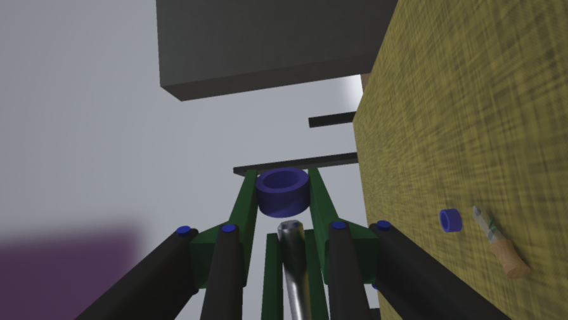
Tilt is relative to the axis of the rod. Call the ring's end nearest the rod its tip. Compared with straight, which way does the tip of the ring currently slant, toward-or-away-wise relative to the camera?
Away from the camera
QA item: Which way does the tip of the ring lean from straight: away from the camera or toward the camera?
The tip leans 23° away from the camera.
